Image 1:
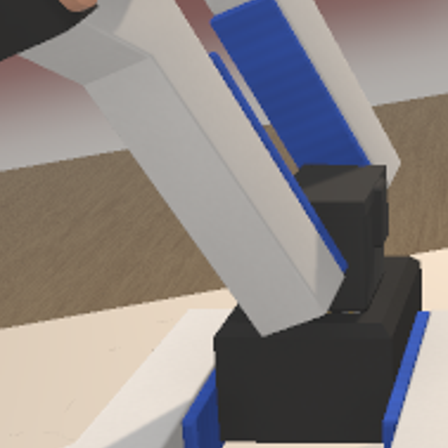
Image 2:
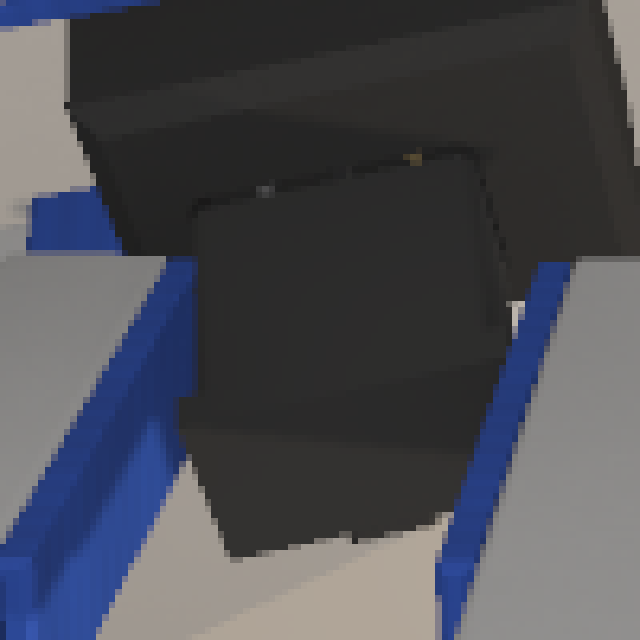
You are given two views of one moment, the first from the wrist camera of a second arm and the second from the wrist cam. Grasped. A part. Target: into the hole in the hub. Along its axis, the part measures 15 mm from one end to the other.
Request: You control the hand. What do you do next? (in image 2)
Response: It's lined up and straight, so push it straight in.
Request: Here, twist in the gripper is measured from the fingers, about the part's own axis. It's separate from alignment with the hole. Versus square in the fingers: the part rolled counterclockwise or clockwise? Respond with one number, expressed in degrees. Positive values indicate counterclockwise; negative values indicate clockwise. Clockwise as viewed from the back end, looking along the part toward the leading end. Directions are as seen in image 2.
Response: 5
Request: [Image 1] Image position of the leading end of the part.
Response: [335, 289]
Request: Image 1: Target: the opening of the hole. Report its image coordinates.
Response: [335, 291]
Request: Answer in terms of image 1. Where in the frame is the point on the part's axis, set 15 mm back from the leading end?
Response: [332, 183]
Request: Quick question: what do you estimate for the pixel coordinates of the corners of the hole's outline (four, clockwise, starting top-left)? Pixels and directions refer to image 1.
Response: [306, 270], [386, 270], [366, 313], [279, 313]
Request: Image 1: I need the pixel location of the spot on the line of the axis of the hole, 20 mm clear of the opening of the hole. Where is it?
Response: [329, 148]
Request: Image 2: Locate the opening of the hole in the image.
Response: [351, 238]
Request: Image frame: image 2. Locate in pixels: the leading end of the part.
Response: [351, 242]
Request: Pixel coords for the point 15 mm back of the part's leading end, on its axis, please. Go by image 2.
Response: [367, 457]
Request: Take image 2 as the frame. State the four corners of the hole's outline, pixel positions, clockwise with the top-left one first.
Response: [183, 201], [473, 140], [511, 273], [232, 333]
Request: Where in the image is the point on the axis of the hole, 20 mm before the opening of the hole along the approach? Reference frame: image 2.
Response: [371, 527]
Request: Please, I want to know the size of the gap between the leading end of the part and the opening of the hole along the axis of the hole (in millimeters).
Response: 0 mm
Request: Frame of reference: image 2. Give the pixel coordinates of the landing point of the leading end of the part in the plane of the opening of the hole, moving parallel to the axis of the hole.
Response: [351, 240]
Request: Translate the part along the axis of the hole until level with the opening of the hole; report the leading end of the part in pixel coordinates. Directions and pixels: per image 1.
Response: [336, 291]
